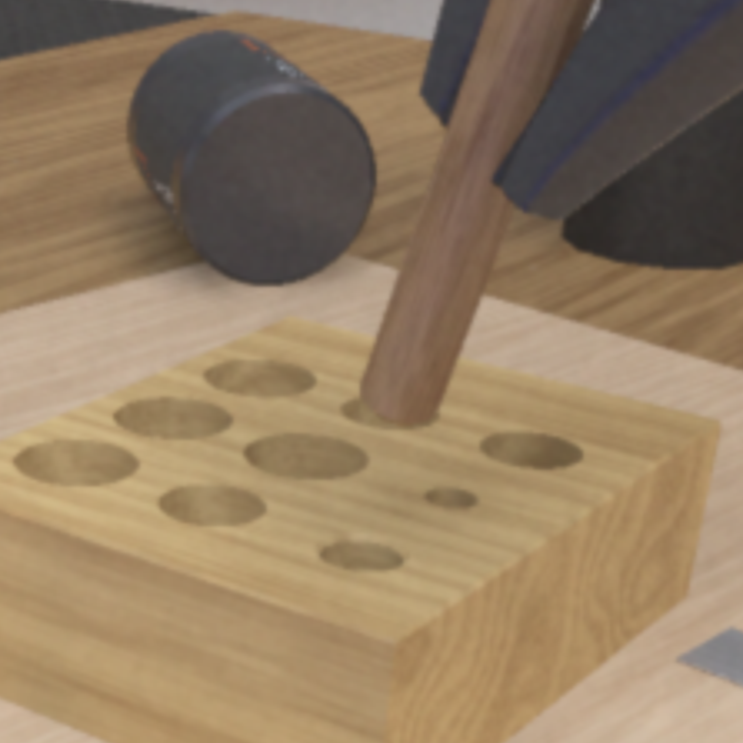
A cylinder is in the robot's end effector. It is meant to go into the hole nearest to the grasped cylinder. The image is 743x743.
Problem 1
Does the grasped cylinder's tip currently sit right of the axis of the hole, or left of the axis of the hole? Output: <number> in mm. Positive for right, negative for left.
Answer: +2.8
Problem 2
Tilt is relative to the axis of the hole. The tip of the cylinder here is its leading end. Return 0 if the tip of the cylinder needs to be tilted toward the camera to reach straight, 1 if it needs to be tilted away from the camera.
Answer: 0
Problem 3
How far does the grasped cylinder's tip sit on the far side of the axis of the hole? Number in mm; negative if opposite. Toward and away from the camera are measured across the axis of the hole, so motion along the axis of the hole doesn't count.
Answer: +1.8
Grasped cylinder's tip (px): [396, 405]
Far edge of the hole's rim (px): [364, 535]
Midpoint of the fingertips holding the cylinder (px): [484, 159]
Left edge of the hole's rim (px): [320, 548]
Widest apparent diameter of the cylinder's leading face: 60 px
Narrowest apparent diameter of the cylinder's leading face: 35 px
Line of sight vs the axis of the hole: 66 degrees
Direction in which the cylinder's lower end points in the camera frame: [-0.14, 0.66, 0.74]
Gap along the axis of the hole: 24.3 mm
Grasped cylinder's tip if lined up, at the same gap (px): [377, 408]
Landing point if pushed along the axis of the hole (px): [380, 549]
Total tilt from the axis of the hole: 20 degrees
